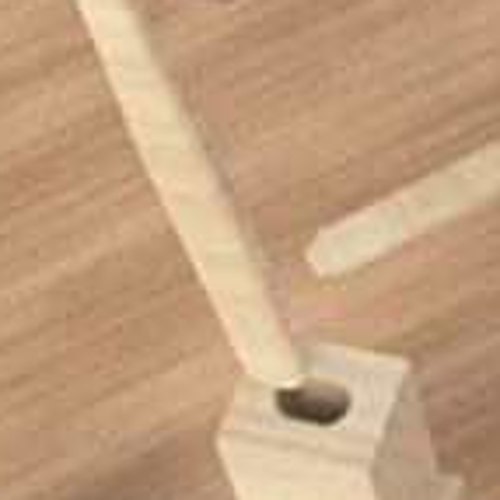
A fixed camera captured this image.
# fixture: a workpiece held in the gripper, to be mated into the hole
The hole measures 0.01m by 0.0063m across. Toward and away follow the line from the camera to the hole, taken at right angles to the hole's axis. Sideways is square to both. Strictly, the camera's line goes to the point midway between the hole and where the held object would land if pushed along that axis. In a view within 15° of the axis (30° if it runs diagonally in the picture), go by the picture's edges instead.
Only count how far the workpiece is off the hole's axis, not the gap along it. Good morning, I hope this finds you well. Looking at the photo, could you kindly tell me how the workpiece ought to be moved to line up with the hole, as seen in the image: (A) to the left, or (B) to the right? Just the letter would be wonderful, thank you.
B
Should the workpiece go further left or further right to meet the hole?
right
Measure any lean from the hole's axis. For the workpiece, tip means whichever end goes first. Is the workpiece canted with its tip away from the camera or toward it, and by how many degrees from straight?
Tip away from the camera, 2°
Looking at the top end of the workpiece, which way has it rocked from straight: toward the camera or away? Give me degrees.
Toward the camera, 2°
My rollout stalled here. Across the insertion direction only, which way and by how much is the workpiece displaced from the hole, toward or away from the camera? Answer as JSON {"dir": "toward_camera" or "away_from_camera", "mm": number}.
{"dir": "away_from_camera", "mm": 4}
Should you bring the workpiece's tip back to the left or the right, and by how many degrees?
The left, 3°
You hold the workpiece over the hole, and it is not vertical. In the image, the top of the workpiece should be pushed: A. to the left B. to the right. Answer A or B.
B
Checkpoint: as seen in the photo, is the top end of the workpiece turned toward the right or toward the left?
left
